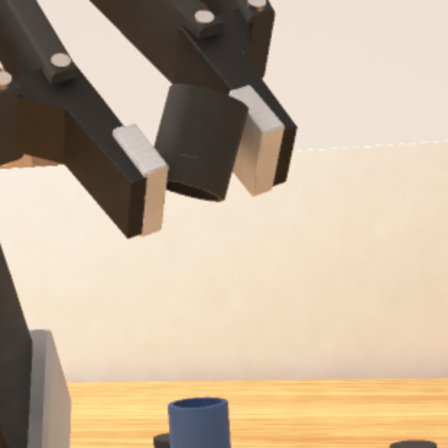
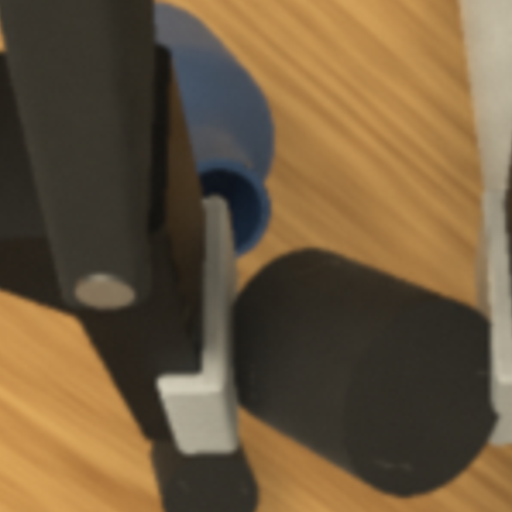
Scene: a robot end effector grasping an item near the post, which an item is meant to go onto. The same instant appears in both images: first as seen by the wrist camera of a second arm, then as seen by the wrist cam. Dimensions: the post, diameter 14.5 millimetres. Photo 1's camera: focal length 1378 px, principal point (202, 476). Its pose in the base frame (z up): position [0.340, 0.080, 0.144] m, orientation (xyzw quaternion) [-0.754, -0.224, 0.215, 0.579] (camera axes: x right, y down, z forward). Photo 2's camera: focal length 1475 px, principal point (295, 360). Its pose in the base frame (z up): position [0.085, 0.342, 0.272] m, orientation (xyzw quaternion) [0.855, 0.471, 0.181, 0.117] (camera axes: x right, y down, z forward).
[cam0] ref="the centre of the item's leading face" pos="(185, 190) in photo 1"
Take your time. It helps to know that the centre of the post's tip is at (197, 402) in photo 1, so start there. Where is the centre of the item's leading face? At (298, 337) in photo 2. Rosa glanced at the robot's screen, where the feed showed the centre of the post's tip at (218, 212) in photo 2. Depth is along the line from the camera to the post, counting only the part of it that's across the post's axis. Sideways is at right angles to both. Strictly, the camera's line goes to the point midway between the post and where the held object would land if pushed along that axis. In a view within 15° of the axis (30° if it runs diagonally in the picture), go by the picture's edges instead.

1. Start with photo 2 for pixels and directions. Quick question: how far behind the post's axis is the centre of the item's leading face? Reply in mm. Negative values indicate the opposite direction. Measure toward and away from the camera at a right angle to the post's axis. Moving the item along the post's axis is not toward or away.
-0.5

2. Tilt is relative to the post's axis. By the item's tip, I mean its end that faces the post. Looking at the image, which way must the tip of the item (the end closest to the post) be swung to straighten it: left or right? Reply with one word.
right

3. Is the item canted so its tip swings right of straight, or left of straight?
Left
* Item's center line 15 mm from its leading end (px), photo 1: (201, 126)
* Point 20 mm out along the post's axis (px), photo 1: (192, 318)
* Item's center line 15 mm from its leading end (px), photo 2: (385, 379)
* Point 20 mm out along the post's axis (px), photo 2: (243, 258)
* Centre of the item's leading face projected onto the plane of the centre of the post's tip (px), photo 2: (224, 204)
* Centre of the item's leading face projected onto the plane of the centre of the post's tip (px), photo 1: (199, 401)
